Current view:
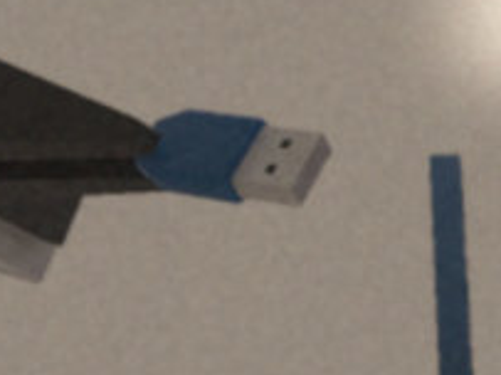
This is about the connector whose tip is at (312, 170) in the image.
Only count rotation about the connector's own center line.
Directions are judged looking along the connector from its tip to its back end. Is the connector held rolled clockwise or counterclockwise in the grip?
clockwise
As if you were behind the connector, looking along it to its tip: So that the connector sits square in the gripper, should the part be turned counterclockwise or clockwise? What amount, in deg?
clockwise, 19°
